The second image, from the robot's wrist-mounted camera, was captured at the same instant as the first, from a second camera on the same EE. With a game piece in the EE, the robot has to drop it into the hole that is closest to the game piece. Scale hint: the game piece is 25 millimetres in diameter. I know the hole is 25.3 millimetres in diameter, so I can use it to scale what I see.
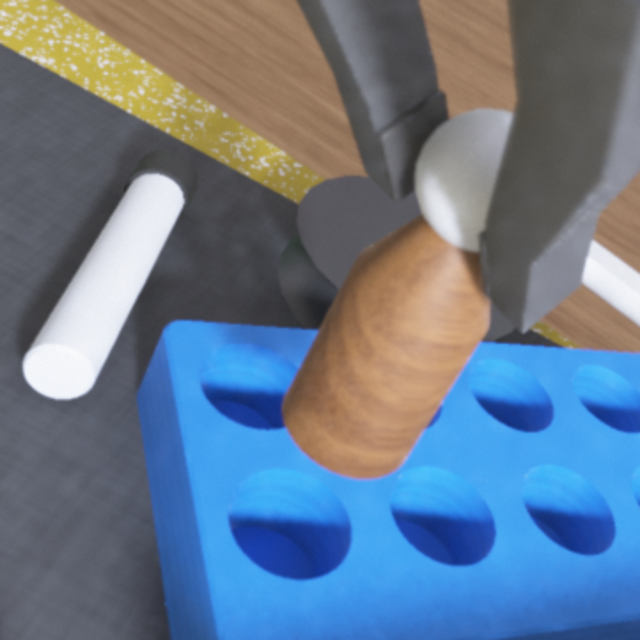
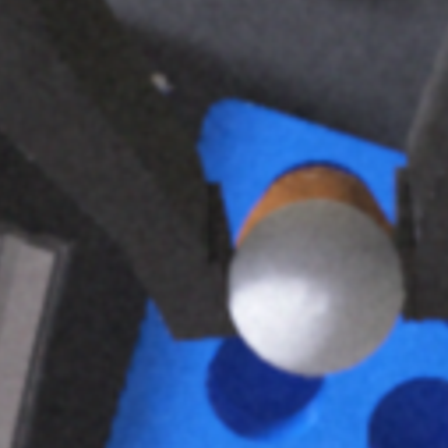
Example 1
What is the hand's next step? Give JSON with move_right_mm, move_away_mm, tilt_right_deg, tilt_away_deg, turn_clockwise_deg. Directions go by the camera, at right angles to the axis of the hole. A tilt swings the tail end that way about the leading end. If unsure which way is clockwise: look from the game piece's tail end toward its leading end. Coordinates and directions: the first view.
{"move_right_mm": 0.0, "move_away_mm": -0.1, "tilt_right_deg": 0, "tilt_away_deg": 0, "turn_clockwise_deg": 0}
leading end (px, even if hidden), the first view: [346, 424]
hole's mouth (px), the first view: [291, 521]
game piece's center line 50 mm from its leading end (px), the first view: [467, 215]
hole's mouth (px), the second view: [318, 222]
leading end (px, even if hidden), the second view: [318, 238]
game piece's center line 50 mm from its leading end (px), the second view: [316, 278]
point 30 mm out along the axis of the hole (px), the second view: [318, 238]
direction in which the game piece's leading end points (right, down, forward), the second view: [-0.02, -0.11, 0.99]
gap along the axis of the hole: 28.1 mm
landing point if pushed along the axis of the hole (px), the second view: [319, 222]
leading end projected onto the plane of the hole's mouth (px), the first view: [291, 521]
